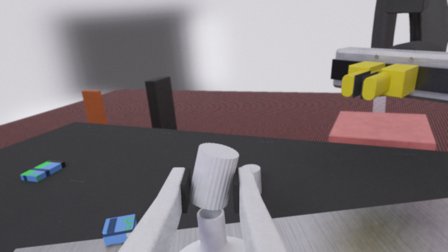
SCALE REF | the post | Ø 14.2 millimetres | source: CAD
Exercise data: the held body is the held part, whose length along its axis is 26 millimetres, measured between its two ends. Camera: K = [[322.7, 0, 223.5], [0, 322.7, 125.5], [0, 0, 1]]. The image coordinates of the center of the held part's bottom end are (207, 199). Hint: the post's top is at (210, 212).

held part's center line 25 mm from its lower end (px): (218, 153)
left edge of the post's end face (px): (196, 214)
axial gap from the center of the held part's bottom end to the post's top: 1.00 cm
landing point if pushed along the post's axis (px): (209, 216)
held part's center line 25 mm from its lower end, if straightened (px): (202, 153)
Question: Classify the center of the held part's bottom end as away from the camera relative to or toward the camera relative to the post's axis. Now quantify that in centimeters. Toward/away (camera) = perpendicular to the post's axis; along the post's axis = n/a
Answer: toward, 0.39 cm
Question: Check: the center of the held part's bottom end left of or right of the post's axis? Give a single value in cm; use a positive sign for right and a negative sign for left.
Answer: -0.06
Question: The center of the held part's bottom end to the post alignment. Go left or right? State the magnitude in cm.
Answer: right, 0.06 cm
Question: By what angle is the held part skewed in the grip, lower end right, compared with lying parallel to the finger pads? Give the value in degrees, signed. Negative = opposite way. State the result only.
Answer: -12.8
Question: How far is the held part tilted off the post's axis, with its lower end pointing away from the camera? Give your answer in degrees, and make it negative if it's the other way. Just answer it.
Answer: -0.7
